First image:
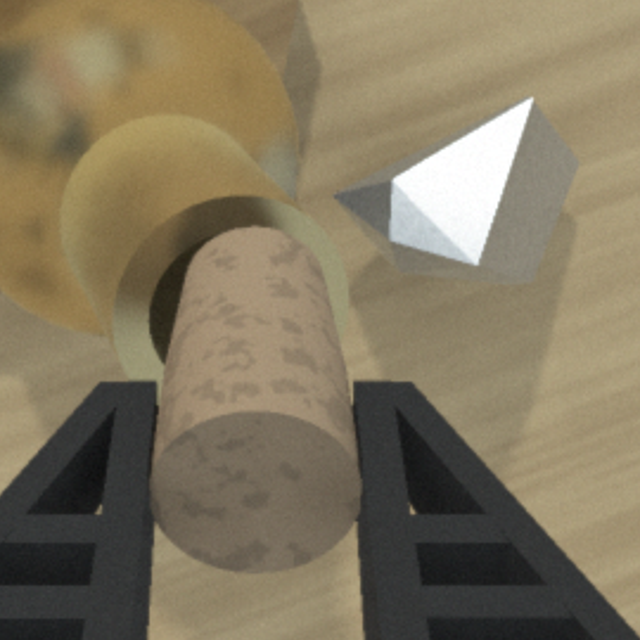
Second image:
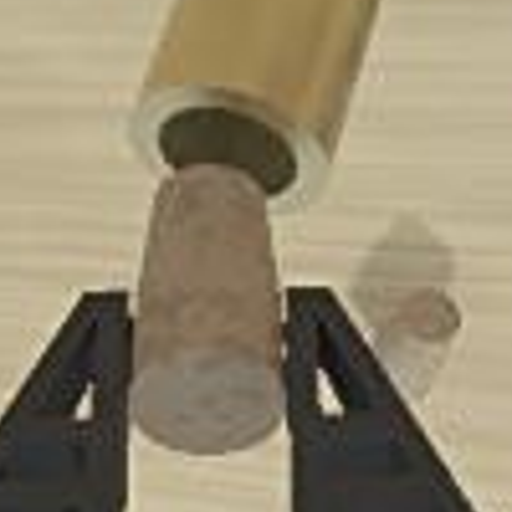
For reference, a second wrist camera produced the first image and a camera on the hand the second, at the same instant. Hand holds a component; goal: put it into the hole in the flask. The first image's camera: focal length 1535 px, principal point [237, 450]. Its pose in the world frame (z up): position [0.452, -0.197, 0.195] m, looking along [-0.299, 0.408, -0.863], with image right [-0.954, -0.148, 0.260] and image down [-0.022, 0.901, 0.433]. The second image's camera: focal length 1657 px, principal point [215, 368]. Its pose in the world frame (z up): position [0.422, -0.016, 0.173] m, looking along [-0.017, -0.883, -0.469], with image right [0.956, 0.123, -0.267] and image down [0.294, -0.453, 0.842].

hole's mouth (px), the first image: [232, 314]
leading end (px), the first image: [255, 287]
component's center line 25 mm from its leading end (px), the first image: [255, 482]
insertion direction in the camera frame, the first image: [-0.26, -0.43, 0.86]
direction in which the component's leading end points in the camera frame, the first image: [0.01, -0.63, 0.78]
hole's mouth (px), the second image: [227, 155]
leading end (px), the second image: [209, 207]
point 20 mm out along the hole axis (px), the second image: [171, 319]
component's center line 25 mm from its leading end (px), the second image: [207, 392]
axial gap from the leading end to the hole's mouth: 4 mm
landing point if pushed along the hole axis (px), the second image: [220, 175]
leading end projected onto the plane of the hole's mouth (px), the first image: [242, 271]
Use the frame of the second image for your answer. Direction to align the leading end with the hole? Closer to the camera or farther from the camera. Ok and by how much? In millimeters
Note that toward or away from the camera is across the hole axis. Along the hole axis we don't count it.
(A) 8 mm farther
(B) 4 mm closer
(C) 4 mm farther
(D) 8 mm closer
B
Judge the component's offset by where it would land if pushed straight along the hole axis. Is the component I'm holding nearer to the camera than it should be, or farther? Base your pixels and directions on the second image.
It's farther than it should be.
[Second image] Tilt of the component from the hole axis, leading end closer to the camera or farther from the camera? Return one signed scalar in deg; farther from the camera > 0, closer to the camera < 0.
16
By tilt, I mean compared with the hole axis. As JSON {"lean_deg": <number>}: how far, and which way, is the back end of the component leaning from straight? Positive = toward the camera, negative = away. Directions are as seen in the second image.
{"lean_deg": 16}
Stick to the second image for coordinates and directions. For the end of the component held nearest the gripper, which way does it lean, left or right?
right
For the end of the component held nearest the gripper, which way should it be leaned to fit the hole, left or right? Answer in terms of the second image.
left
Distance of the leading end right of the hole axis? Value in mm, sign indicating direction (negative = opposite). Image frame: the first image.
1
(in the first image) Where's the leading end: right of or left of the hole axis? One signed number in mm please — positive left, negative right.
-1
